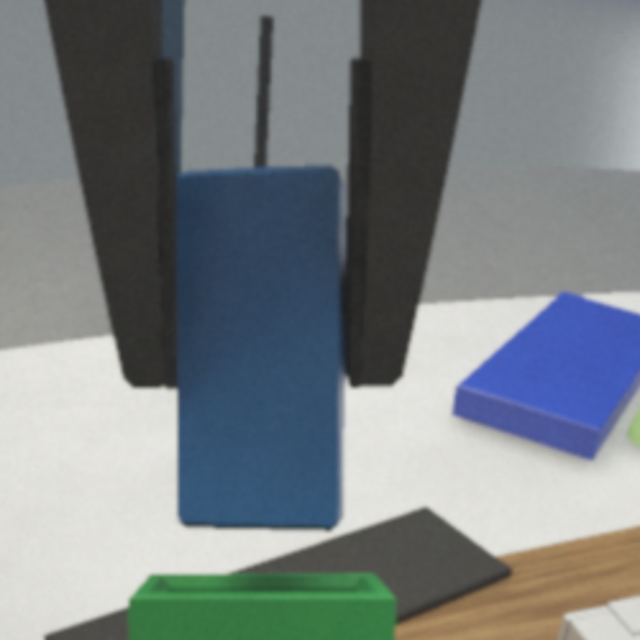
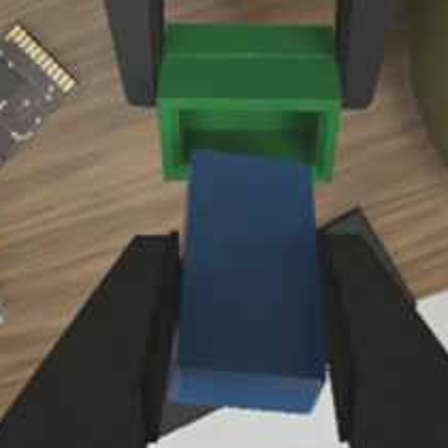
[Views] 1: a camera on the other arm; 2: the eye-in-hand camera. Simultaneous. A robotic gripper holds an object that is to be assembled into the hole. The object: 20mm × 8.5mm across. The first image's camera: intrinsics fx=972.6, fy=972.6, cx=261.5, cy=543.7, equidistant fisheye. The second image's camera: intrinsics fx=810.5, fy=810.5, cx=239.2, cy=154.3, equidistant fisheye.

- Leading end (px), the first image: (262, 526)
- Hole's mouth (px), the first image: (262, 583)
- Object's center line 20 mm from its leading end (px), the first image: (262, 367)
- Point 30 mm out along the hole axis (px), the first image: (262, 347)
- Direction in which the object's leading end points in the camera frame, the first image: [0.00, 0.99, 0.15]
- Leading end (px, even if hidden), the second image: (248, 171)
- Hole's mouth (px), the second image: (248, 144)
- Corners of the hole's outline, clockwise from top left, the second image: (177, 115), (320, 116), (315, 171), (181, 169)
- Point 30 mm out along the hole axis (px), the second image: (248, 278)
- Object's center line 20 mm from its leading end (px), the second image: (247, 259)
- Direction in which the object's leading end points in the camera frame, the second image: [0.01, -0.65, 0.76]
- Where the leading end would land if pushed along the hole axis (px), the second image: (248, 142)
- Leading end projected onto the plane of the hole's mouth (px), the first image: (262, 584)
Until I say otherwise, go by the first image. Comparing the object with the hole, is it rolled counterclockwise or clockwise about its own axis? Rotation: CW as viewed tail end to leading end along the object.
Clockwise
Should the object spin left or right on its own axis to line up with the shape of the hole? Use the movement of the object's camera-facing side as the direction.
Right
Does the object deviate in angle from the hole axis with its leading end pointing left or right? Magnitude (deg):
0°
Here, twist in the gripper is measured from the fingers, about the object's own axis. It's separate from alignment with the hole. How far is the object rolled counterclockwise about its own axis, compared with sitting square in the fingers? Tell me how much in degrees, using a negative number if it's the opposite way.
-10
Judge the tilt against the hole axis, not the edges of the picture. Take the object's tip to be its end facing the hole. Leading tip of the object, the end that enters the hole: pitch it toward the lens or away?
Toward the lens
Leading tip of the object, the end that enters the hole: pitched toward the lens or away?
Away
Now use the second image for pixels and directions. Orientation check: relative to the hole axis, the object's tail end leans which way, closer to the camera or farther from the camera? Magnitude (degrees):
3° closer
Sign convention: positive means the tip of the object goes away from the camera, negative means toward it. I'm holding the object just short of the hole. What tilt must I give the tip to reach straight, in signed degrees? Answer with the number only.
-3
